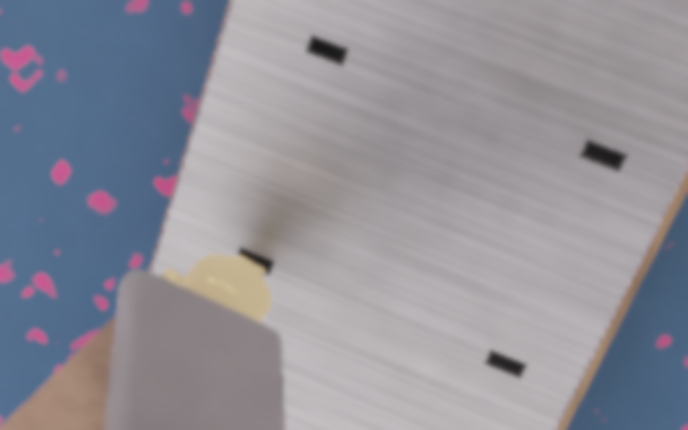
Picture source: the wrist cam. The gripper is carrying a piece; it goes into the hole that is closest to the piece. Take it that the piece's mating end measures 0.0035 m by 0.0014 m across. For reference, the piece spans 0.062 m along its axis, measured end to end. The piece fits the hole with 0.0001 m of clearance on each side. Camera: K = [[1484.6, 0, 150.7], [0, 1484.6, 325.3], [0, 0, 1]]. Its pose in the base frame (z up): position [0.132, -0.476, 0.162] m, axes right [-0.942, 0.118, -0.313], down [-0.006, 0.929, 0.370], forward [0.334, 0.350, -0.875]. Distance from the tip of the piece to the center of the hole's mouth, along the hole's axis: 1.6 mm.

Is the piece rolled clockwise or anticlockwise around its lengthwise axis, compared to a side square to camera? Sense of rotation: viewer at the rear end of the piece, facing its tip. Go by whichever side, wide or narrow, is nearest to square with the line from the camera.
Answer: Anticlockwise
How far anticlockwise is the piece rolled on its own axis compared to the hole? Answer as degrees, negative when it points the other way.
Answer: -7
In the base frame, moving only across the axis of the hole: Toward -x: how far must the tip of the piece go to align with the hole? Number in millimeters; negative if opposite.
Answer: 0.1
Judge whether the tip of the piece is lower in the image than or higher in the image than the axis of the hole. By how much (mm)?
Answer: 0.0 mm
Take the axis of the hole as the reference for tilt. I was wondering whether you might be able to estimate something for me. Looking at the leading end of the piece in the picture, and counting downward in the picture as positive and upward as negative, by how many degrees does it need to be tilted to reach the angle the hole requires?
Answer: -5°
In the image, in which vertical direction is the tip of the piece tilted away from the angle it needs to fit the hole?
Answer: Down
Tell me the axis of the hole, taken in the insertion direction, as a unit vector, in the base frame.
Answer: [-0.03, -0.07, -1.00]
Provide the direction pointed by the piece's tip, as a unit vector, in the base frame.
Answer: [-0.04, 0.01, -1.00]
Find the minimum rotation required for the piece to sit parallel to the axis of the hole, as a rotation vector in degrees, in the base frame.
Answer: [-5, 0, 0]
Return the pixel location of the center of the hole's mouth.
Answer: (254, 261)
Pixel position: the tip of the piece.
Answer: (249, 267)
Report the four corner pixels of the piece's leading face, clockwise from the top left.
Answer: (238, 254), (266, 270), (261, 280), (233, 264)
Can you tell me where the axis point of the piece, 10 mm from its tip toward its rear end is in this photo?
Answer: (221, 299)
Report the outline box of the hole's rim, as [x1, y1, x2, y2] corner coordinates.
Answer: [237, 248, 272, 274]
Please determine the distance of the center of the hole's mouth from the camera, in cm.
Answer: 16.3 cm
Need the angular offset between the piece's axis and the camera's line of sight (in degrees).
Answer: 26°
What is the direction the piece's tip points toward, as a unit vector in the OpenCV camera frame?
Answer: [0.35, -0.36, 0.86]
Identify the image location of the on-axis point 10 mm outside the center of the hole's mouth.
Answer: (228, 300)
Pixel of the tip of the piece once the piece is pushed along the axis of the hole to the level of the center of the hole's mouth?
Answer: (254, 261)
